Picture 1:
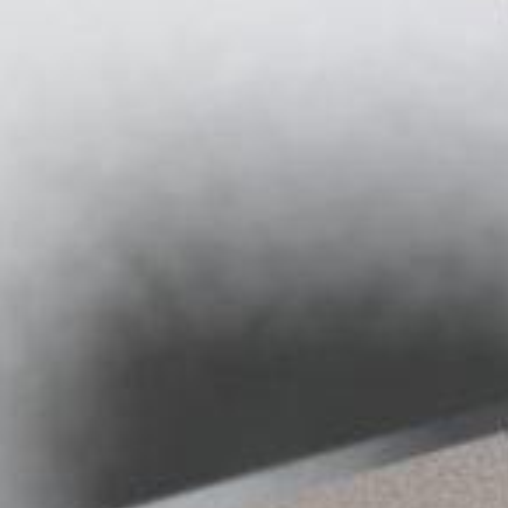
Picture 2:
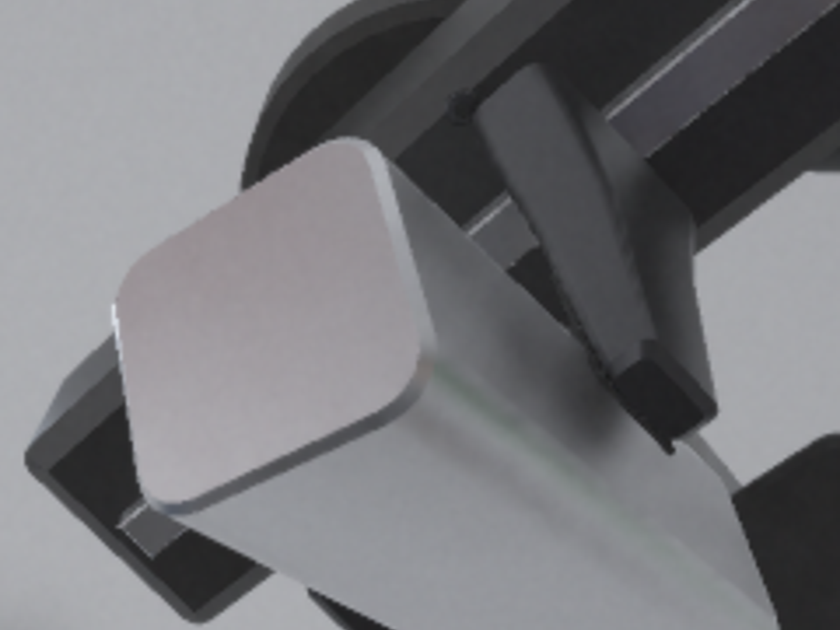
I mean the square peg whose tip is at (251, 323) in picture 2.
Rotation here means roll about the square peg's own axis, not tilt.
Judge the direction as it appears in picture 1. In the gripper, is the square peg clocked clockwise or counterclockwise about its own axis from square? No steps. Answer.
counterclockwise
